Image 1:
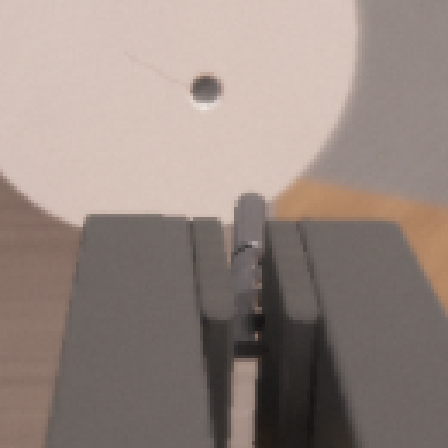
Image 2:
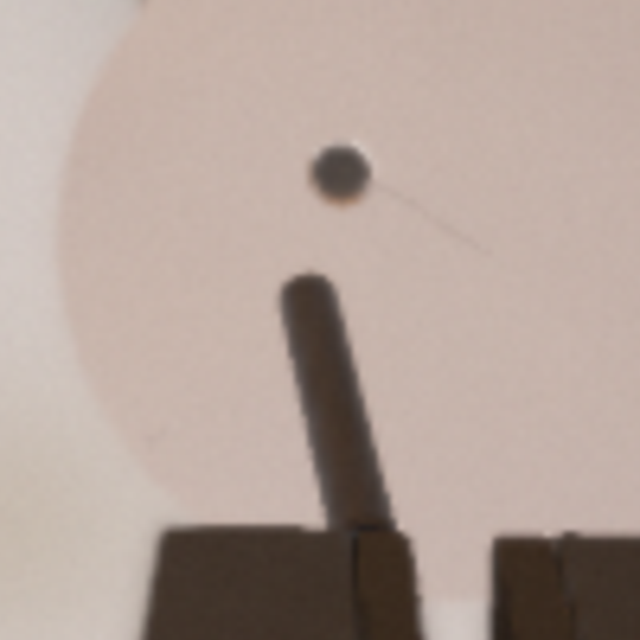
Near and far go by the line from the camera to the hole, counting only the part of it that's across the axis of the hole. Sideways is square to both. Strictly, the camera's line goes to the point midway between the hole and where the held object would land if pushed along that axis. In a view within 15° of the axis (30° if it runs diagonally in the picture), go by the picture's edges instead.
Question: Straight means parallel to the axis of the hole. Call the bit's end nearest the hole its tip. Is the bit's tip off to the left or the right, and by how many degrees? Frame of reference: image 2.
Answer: The left, 15.3°
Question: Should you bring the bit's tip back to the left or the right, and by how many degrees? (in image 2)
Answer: The right, 15.3°
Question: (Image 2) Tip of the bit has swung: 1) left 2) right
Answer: 1
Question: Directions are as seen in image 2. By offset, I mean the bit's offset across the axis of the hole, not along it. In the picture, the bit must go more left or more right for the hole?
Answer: More left
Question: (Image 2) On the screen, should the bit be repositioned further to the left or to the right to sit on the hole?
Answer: It should be repositioned further to the left.
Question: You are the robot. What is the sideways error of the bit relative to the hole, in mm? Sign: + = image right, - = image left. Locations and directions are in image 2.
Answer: +1 mm
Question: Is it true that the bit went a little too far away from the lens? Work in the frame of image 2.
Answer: No
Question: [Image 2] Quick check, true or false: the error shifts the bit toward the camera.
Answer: True
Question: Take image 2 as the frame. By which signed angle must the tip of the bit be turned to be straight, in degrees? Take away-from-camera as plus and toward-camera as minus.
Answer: +5.9°
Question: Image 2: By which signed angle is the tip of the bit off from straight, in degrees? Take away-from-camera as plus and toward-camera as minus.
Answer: -5.9°
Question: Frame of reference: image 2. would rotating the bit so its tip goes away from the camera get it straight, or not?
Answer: yes
